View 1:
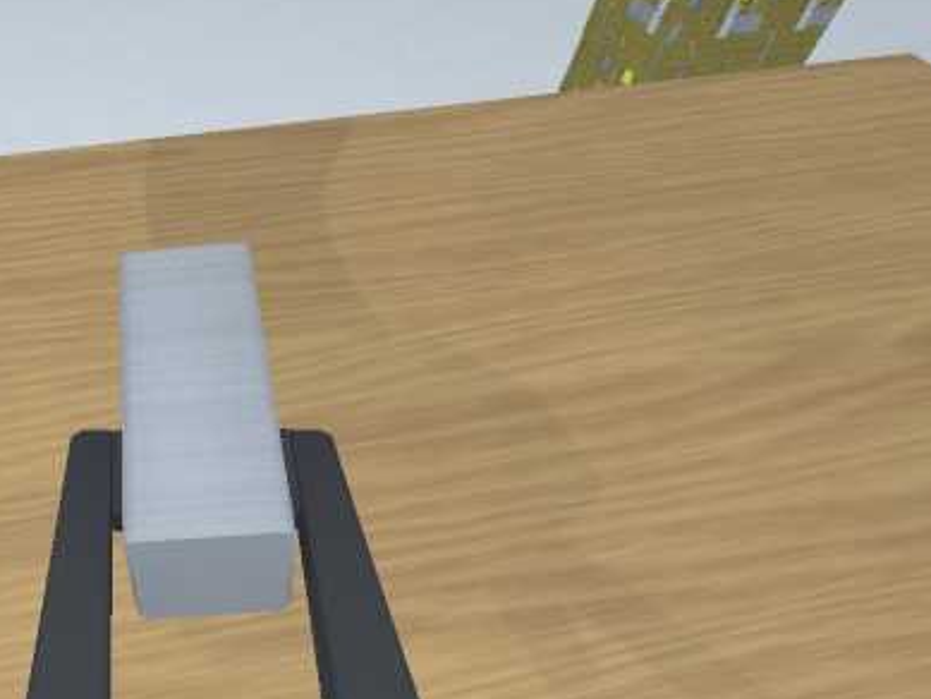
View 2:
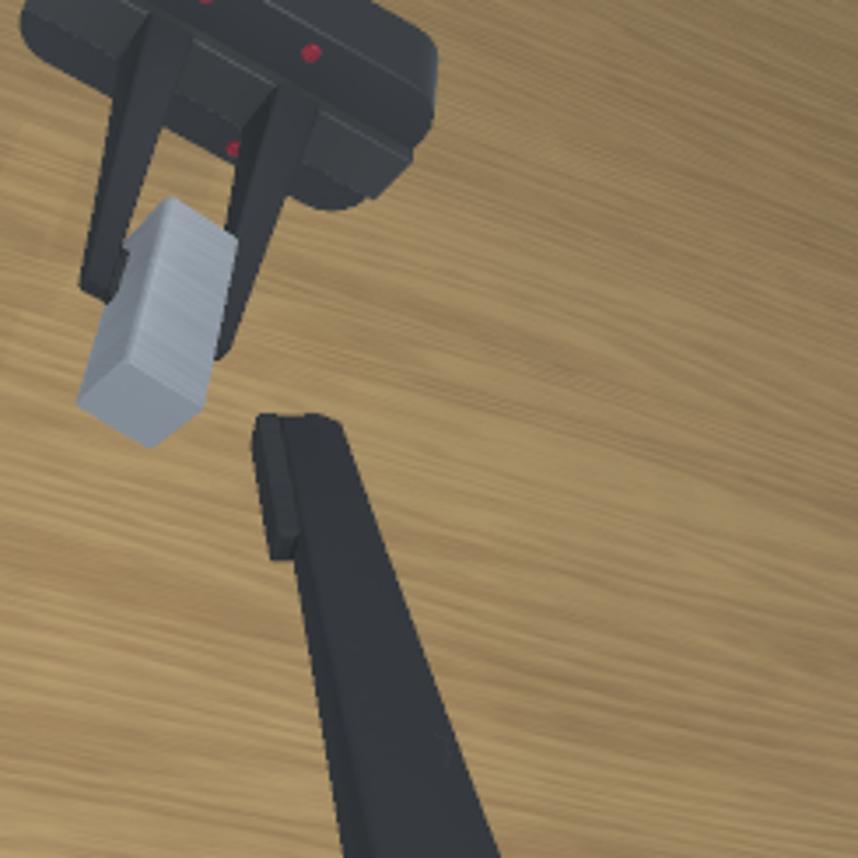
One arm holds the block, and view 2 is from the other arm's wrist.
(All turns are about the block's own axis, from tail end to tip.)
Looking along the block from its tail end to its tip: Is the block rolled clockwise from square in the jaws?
no
